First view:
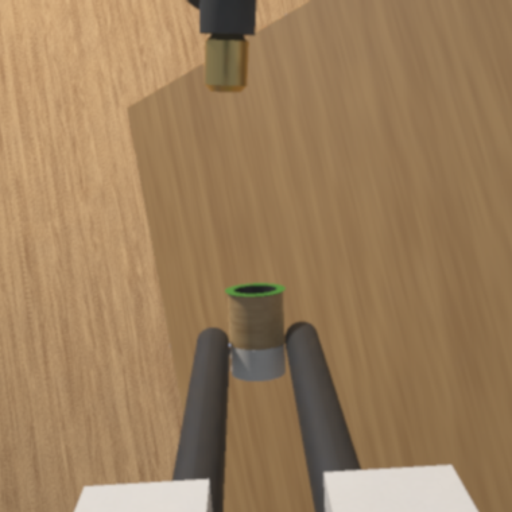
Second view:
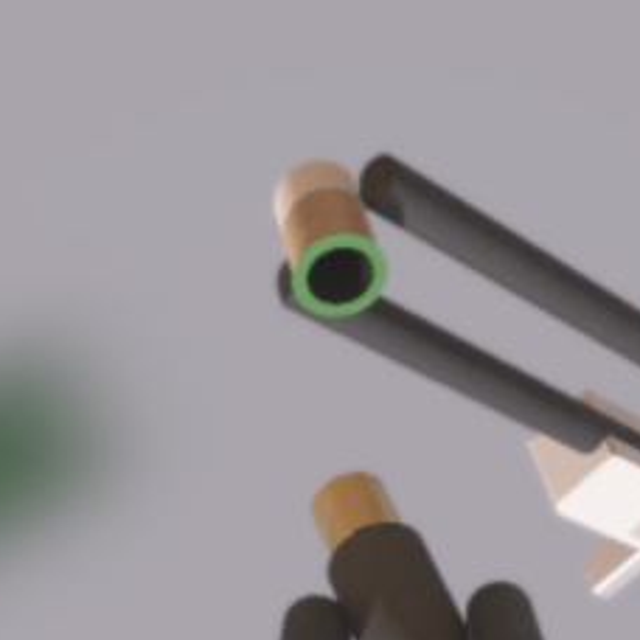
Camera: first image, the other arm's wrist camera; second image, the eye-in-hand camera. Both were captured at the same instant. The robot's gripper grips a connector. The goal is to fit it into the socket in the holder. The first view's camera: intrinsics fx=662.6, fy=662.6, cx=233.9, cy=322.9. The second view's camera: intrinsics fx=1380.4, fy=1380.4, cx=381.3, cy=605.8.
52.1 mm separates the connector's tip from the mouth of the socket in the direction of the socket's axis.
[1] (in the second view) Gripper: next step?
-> Swing the connector's tail end 7° to the left, pivoting on its tip. Shift the connector 8.8 mm to the right and 2.0 mm further from the camera. Then guide it straight in.
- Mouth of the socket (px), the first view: (255, 289)
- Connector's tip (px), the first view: (225, 91)
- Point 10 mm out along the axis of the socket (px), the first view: (253, 253)
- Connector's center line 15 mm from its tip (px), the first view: (227, 29)
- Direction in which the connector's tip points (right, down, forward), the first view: [-0.04, 0.93, 0.35]
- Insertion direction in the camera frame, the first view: [0.05, 0.96, 0.26]
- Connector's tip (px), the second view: (344, 493)
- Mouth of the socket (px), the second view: (340, 276)
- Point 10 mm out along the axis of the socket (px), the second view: (351, 311)
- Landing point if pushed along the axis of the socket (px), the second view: (288, 281)
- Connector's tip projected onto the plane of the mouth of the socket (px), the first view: (235, 285)
